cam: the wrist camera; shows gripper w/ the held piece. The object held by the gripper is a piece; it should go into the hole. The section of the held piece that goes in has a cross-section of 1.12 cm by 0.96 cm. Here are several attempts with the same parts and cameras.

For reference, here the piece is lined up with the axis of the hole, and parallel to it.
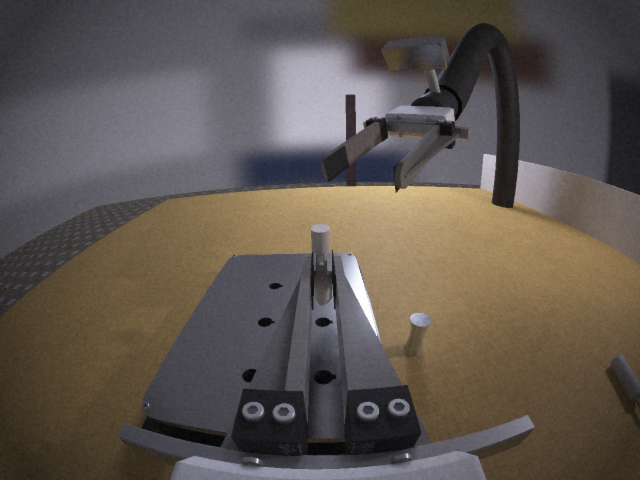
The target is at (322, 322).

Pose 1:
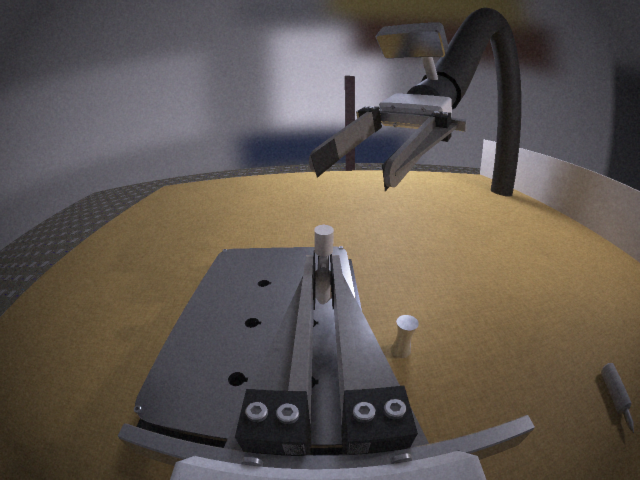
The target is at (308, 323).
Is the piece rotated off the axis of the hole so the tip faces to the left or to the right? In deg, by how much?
2 degrees left
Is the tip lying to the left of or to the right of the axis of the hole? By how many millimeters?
9.7 mm right

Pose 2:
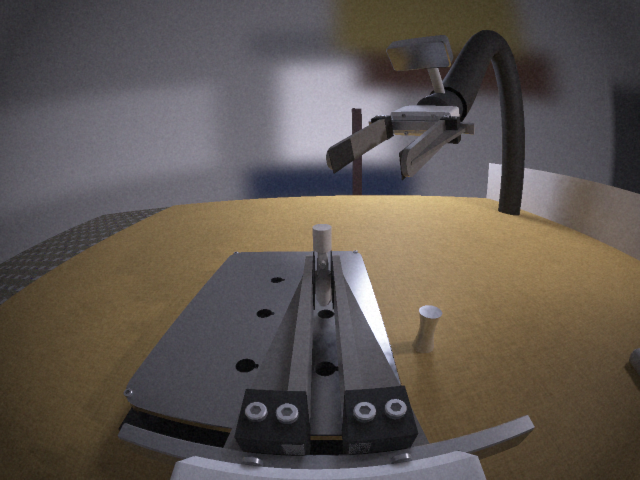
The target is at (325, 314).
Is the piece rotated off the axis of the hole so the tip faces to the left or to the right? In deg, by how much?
0 degrees
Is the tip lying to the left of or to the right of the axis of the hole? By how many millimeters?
1.4 mm left

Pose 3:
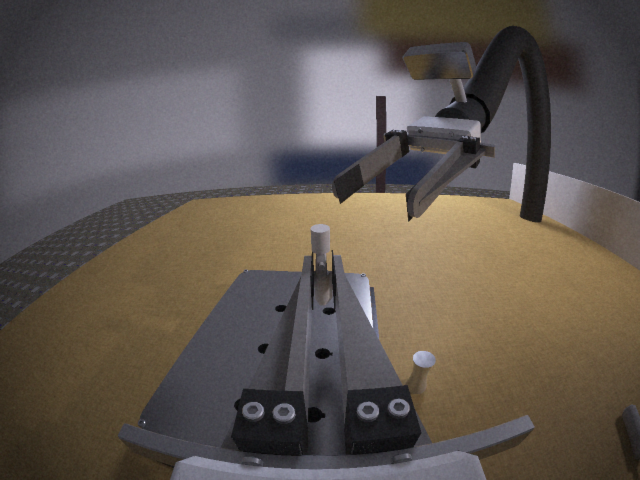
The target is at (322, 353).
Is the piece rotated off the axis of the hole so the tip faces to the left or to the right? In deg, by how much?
0 degrees
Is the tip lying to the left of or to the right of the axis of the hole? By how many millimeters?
0.9 mm right

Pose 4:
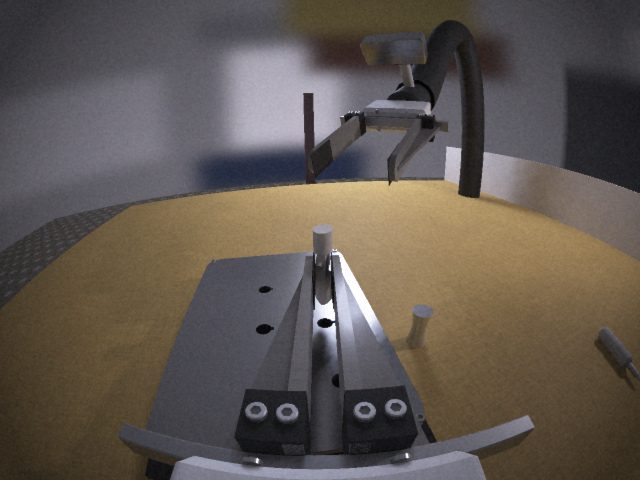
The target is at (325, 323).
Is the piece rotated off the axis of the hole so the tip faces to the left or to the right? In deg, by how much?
1 degree left
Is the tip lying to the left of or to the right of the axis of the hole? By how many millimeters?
1.1 mm left

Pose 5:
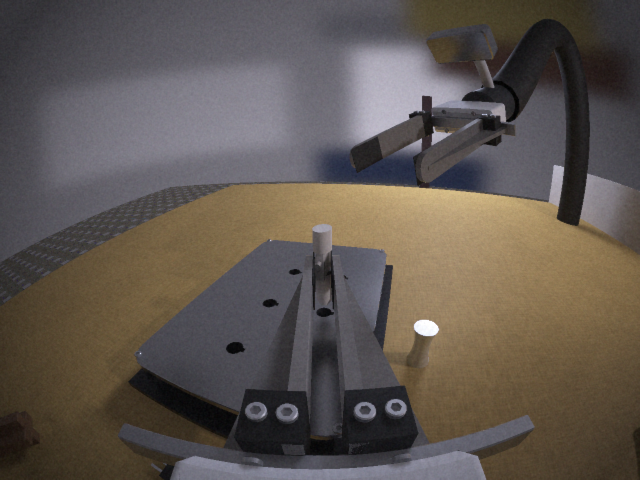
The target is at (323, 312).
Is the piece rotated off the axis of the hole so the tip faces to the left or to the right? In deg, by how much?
0 degrees
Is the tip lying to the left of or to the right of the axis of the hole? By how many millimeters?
0.1 mm left

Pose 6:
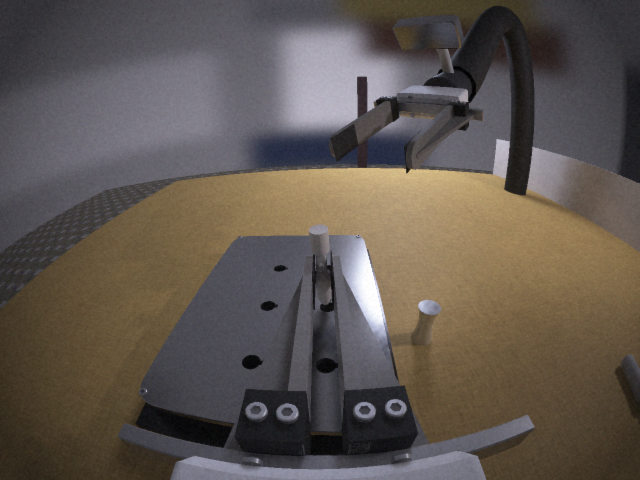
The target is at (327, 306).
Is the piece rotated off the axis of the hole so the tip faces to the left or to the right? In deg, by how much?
3 degrees right
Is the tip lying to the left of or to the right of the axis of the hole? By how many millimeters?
1.5 mm left

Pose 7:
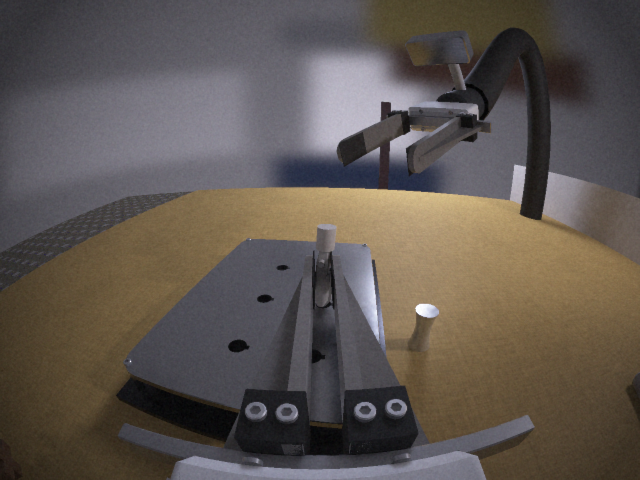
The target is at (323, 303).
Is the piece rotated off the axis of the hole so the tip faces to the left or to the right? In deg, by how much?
4 degrees left
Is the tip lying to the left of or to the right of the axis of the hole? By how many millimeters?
1.7 mm left
